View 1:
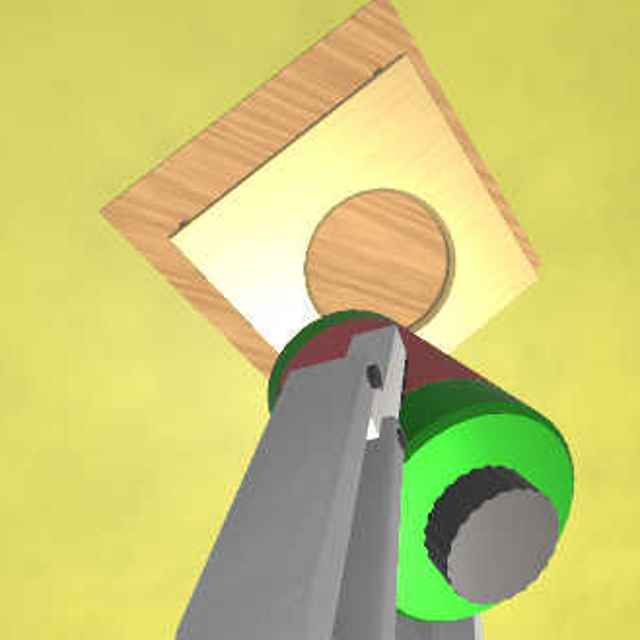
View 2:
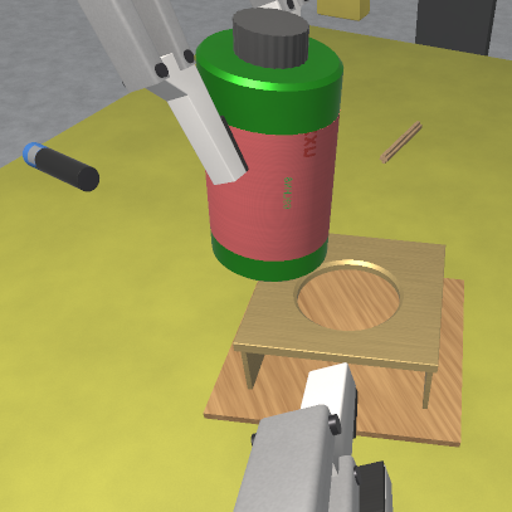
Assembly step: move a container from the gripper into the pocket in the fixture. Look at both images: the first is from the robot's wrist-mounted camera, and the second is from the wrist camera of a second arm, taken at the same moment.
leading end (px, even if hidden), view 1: (348, 387)
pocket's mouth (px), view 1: (383, 269)
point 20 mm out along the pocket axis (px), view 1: (398, 281)
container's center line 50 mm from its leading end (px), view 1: (402, 442)
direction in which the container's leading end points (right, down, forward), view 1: [-0.46, -0.32, 0.83]
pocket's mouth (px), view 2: (348, 293)
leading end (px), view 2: (270, 247)
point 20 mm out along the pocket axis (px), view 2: (348, 265)
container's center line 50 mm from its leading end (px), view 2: (270, 160)
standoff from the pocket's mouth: 36.4 mm
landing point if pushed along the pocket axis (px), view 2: (276, 300)
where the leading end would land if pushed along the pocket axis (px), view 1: (327, 353)
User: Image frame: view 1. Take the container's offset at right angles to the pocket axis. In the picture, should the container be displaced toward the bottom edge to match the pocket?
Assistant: No
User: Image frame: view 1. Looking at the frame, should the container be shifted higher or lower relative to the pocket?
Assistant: Higher
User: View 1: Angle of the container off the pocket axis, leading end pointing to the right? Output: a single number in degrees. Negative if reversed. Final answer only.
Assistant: -5.2
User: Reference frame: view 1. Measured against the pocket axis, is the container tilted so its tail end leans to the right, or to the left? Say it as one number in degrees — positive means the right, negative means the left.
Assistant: 5.2
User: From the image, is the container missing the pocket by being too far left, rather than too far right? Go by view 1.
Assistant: Yes
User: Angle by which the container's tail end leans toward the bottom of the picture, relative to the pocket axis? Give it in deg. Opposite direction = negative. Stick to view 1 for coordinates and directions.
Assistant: -2.8
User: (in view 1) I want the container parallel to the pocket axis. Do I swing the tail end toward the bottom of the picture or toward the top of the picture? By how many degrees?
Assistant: down, 2.8°
